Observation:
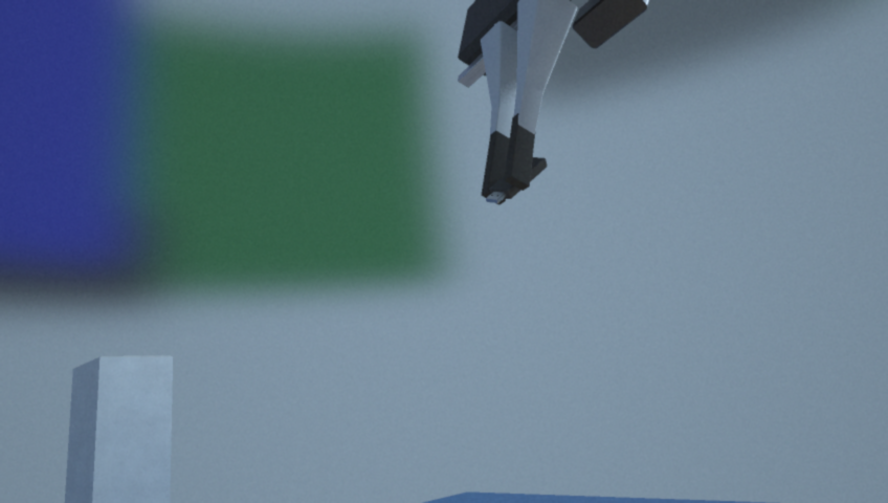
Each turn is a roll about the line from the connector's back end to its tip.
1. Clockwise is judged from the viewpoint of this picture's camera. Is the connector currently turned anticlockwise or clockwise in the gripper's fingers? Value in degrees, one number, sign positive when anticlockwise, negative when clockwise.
-28
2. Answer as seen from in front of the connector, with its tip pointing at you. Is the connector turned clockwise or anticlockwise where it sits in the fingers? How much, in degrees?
clockwise, 28°
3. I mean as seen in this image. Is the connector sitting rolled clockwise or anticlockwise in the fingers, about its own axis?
clockwise
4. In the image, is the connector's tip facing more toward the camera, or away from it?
toward
